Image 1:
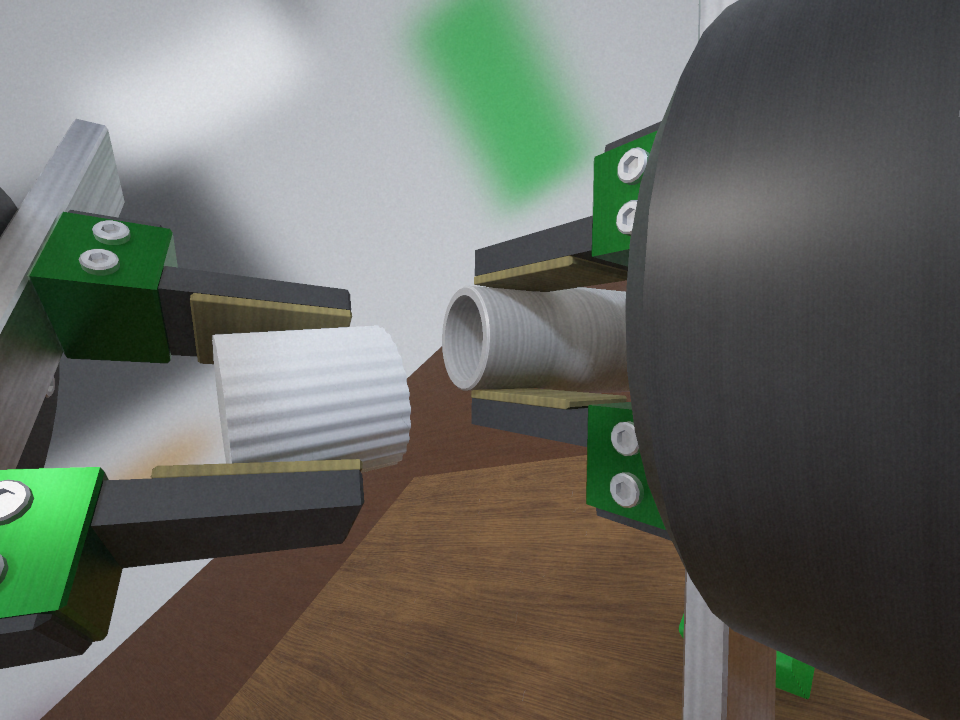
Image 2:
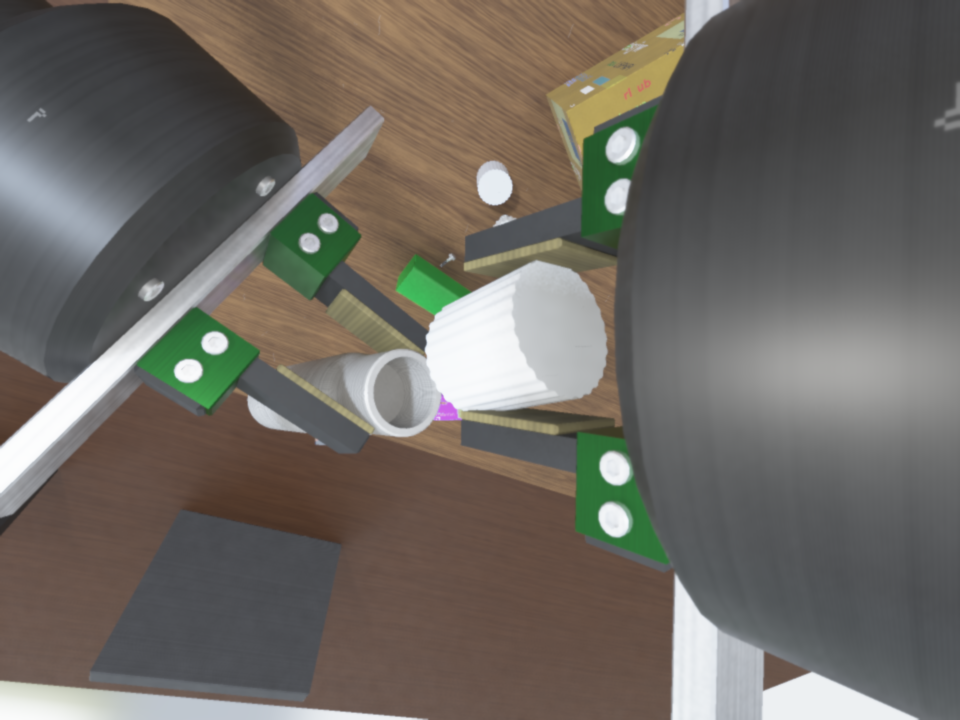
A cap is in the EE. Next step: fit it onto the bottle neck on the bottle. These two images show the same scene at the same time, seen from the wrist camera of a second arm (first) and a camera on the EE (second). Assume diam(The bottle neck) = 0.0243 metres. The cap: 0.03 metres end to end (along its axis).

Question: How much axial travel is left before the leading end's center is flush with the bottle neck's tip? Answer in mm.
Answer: 18 mm

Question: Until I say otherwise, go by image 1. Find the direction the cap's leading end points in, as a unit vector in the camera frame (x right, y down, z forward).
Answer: [0.83, -0.10, 0.54]

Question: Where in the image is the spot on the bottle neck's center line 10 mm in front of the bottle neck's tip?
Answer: (421, 337)

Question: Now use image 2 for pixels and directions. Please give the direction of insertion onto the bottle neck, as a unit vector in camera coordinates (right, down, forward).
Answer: [-0.65, 0.08, 0.76]

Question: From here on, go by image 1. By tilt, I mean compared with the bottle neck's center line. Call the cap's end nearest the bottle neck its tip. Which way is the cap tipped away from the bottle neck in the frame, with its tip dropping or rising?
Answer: rising

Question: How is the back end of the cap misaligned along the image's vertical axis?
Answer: Tilted down

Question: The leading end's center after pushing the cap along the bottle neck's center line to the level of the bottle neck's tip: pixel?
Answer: (457, 392)

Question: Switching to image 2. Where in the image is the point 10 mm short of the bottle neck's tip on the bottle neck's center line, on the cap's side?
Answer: (426, 391)

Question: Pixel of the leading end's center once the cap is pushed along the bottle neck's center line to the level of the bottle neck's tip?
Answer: (435, 362)

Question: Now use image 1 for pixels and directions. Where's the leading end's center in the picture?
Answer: (381, 395)

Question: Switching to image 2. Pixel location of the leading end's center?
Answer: (474, 357)

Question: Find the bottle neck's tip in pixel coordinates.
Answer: (406, 392)

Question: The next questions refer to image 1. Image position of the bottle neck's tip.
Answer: (462, 338)

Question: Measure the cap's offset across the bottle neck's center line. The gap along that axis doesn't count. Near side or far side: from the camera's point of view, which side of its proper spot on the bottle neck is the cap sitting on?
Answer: Far side

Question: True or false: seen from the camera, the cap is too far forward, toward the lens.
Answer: False

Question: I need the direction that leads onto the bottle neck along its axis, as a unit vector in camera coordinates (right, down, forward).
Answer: [0.88, -0.01, 0.48]

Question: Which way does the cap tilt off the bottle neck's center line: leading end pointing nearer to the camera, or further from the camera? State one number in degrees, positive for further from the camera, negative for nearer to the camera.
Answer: 4

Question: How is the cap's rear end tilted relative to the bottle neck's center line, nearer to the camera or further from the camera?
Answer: Nearer

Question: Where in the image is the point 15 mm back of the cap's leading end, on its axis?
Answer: (309, 405)

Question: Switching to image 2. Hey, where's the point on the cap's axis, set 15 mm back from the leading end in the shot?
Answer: (514, 343)

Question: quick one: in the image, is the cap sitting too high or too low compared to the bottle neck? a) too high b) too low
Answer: a

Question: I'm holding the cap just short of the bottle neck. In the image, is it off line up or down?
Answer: up
